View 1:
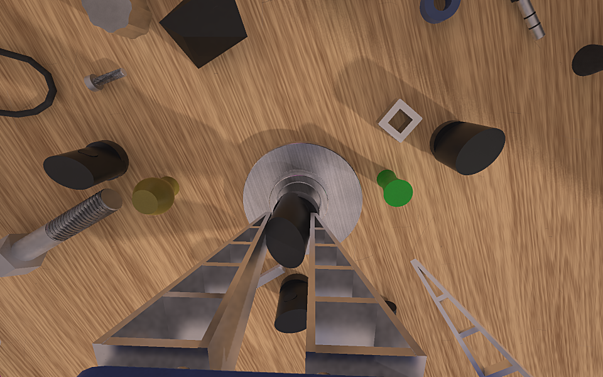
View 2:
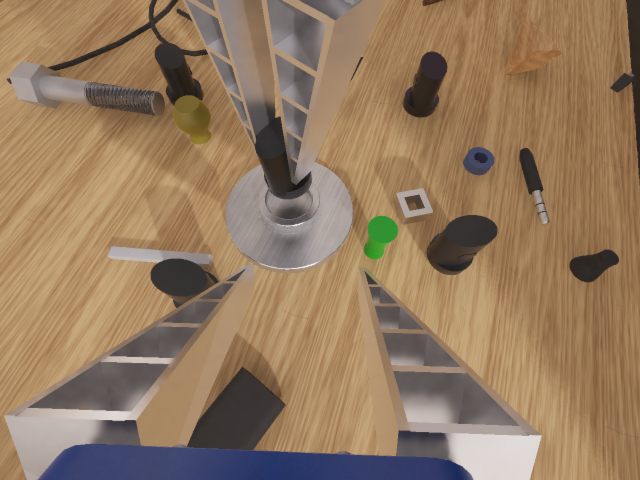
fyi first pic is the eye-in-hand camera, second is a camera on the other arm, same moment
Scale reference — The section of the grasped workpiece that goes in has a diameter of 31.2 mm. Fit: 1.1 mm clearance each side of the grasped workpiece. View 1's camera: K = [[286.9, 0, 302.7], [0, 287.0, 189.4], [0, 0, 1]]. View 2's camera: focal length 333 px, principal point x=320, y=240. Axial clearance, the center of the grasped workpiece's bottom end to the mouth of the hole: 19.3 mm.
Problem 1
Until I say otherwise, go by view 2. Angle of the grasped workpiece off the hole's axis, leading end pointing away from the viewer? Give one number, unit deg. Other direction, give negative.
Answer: -3
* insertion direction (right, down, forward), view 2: [-0.02, 0.42, 0.91]
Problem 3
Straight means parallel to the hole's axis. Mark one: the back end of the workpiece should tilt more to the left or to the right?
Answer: right
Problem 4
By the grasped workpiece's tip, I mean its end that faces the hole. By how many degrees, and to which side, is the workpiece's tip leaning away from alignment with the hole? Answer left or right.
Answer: 7 degrees, right
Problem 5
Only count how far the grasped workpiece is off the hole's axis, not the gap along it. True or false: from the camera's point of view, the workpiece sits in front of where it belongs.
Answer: False
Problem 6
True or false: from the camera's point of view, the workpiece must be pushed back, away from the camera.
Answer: False
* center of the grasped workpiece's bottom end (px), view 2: x=289, y=181
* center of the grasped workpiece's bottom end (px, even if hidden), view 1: x=297, y=210
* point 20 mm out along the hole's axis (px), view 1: x=297, y=214
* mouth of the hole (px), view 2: x=289, y=198
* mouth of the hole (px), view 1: x=298, y=203
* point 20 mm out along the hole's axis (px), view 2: x=287, y=182
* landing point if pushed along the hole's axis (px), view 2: x=291, y=196
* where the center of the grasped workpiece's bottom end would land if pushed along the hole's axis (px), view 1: x=299, y=200
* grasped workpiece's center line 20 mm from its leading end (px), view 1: x=292, y=224
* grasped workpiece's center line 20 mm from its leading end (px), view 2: x=284, y=162
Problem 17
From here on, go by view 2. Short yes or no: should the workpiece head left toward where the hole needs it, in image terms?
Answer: Yes
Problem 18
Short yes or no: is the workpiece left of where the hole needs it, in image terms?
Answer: No
